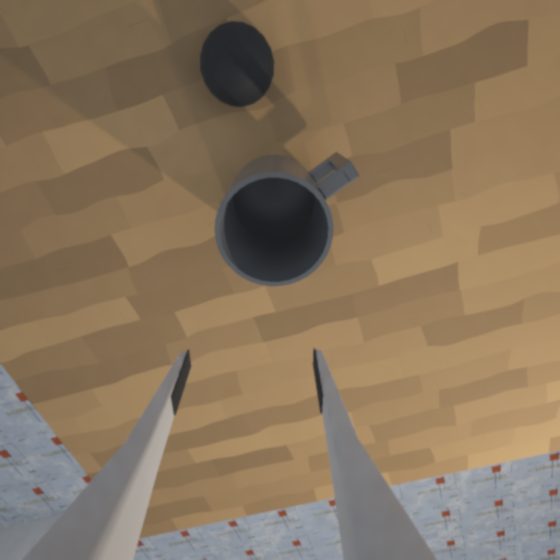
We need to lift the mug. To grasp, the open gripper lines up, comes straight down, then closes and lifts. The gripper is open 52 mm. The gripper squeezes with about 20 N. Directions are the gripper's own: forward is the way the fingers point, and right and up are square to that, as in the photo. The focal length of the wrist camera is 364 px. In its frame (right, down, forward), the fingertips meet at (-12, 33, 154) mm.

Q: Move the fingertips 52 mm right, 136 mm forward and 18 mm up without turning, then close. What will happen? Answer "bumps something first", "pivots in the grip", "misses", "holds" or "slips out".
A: holds
